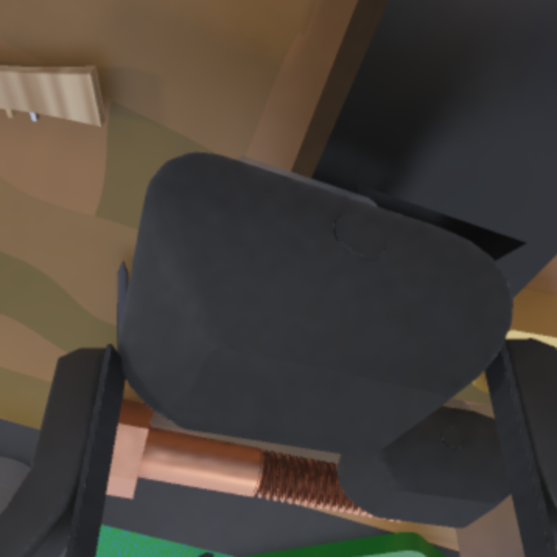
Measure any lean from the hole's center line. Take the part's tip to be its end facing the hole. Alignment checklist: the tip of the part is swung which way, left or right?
left
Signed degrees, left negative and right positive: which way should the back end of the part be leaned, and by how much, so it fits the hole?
-2°
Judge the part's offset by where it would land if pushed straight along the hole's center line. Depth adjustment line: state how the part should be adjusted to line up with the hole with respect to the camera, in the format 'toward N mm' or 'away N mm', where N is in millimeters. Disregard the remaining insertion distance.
away 16 mm
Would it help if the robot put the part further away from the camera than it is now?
Yes
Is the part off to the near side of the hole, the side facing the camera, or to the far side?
near
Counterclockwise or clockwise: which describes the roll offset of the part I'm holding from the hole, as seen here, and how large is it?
Clockwise, 2°.
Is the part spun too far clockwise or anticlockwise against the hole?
clockwise
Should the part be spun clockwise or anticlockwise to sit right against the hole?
anticlockwise
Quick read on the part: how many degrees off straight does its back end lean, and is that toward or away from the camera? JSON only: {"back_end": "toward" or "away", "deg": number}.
{"back_end": "away", "deg": 5}
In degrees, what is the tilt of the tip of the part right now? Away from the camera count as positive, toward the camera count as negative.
-5°
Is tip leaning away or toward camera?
toward
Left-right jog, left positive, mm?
-23 mm
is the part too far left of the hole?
yes
